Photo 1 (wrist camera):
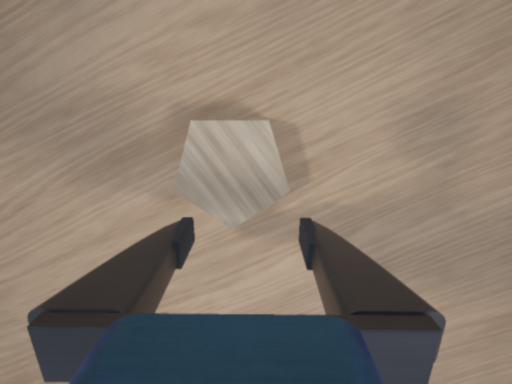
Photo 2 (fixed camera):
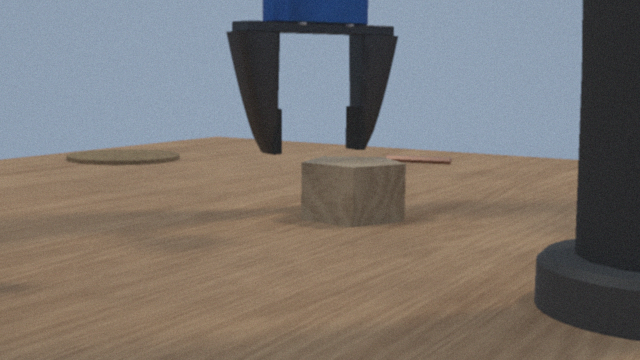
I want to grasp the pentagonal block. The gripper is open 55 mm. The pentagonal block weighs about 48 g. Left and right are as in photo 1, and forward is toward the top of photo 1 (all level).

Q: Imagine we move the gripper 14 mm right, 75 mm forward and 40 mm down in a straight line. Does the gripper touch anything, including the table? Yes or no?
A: Yes
